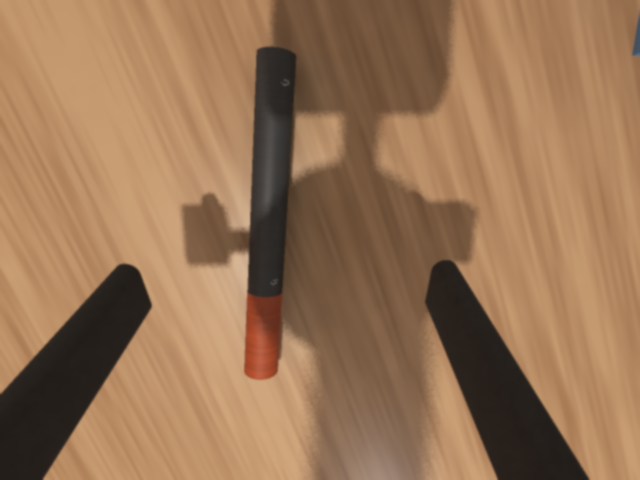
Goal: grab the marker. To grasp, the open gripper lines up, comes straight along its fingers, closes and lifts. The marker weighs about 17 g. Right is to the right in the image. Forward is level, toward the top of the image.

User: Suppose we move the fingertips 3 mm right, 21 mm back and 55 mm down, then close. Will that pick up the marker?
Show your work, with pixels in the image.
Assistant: Open fingertips: [219, 290] and [393, 288]
Their height above the table: 6 mm
Way in: clear.
The fingers overlap it by 14 mm from their tips.
Width at the pads: 16 mm
Once gripped, the pads press on it head-on.
Weight: about 17 g
Center of mass: [268, 227]
The pads can hold that.
Answer: Yes
